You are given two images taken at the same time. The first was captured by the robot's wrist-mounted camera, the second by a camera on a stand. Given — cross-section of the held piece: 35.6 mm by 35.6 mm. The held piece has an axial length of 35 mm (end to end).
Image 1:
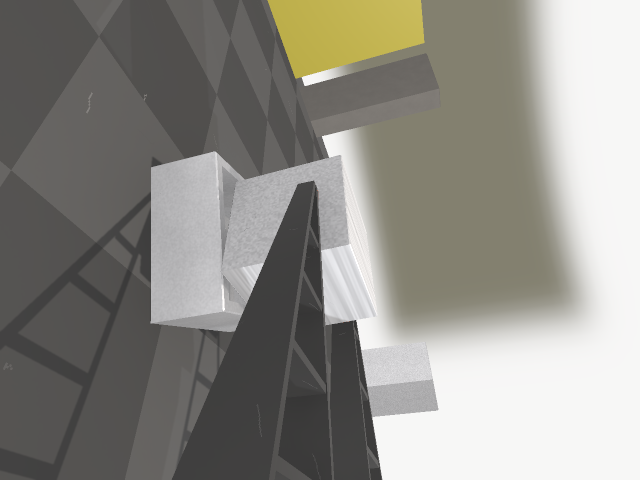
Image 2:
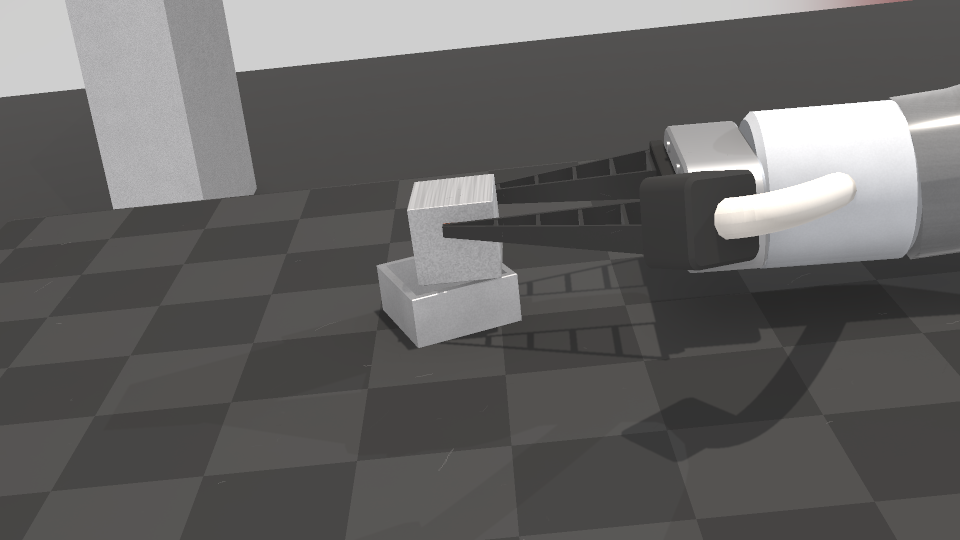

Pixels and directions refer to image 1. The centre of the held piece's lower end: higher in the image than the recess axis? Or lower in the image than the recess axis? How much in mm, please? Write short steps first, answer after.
Leading end at (253, 259), recess at (253, 247)
Gap along the axis ≈ 2.0 mm
Pushed straight in, it lands at (247, 260)
Its miss has a component of 11.8 px down in the image
Scale that way ≈ 3.03 px/mm
Offset = 11.8 / 3.03 = 3.9 mm
Final answer: Lower, 3.9 mm

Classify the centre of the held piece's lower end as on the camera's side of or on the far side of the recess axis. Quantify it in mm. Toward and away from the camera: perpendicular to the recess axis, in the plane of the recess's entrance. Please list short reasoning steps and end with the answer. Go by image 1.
Image 1: leading end at (253, 259), recess at (253, 247)
Image 2: leading end at (462, 265), recess at (445, 269)
Let g be the gap along the axis, d the offset away from image 1's camera, and s the offset downward in image 1
s ≈ 3.9 mm
In image 1 it looks -0.8 mm out along the axis: 0.93 g + 0.36 d - 0.01 s = -0.8
In image 2 it looks 7.6 mm across the axis (right is positive): -0.59 d + 0.81 s = 7.6
Solving: g = 2.1 mm, d = -7.5 mm
Final answer: Camera's side, 7.5 mm

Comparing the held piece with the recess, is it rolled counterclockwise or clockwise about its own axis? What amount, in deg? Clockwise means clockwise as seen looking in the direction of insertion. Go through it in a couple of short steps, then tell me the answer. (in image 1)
Across its leading end, its midline runs from (248, 306) to (257, 219)
Matched to the recess, that would run from (258, 314) to (248, 208)
So it's rolled about 24° clockwise
Final answer: Clockwise, 24°

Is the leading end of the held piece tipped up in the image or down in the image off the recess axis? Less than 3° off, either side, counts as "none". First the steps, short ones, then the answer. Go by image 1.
Leading end at (253, 259)
30 mm back along its center line: (344, 239)
If it were straight, that would be at (344, 241)
The difference has a component of 2.6 px up in the image
At about 3.27 px/mm, that's 2.6 / 3.27 = 0.8 mm
Its rear end leans asin(0.8 / 30) = 2° that way, so its leading end points down in the image
Final answer: none
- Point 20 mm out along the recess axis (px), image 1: (310, 236)
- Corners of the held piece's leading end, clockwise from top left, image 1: (235, 182), (276, 250), (271, 334), (219, 272)
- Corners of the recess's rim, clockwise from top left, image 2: (385, 265), (470, 244), (507, 272), (416, 295)
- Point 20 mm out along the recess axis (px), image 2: (439, 226)
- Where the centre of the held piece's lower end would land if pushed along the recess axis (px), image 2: (462, 270)
